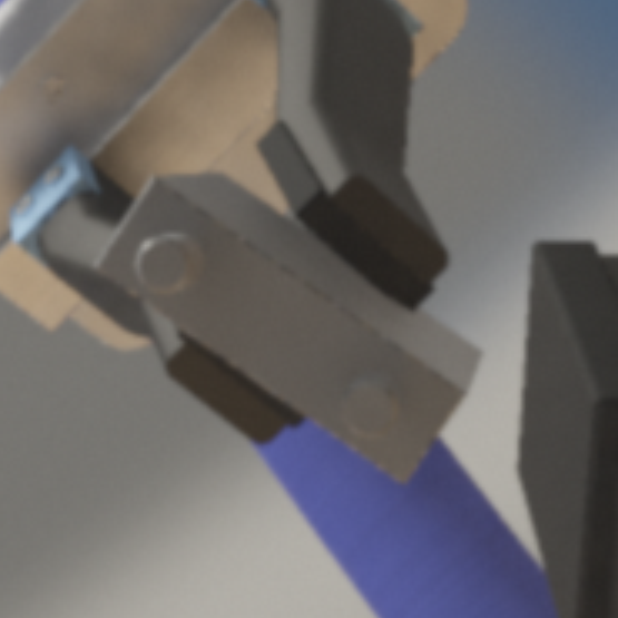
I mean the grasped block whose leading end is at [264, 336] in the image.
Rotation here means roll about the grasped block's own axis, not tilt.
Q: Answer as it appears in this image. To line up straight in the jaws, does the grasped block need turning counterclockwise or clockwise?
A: clockwise
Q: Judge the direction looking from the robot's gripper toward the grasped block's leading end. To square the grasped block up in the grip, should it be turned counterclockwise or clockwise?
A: counterclockwise
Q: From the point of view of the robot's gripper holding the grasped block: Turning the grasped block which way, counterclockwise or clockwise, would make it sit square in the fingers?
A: counterclockwise
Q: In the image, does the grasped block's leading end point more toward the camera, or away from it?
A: toward
